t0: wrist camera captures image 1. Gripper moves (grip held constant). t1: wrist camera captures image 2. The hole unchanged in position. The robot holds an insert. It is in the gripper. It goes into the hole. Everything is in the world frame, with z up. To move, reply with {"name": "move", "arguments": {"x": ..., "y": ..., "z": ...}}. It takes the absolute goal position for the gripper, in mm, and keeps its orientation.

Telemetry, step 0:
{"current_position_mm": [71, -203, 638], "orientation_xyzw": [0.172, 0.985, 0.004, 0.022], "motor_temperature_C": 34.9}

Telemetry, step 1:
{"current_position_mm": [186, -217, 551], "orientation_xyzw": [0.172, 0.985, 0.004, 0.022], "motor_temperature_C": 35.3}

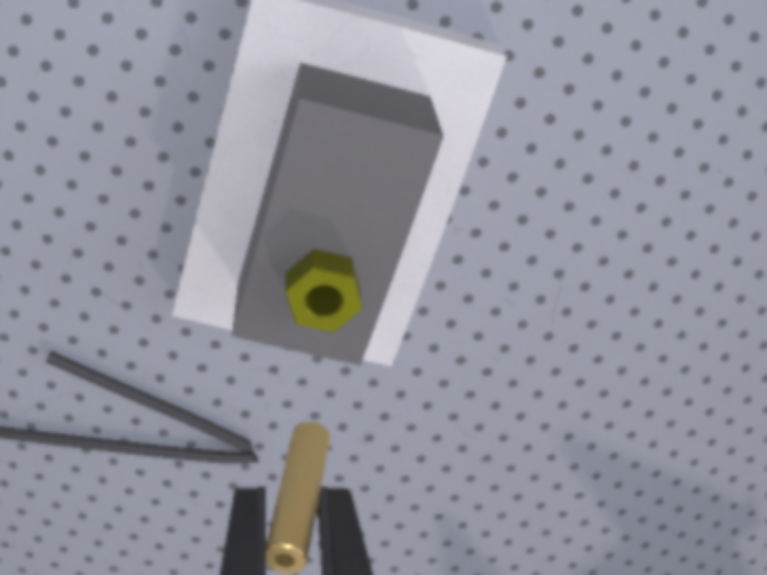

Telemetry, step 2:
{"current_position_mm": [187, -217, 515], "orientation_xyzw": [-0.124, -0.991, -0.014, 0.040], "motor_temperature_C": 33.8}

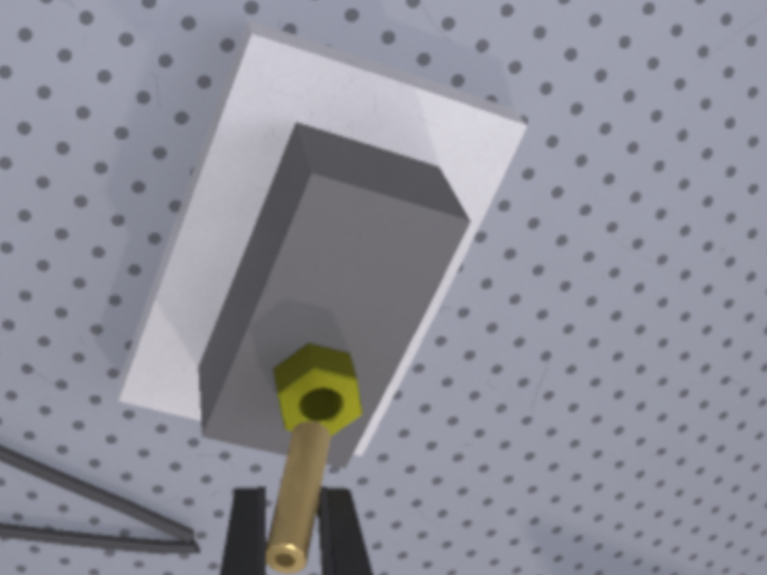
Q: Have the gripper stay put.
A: {"name": "move", "arguments": {"x": 187, "y": -217, "z": 515}}
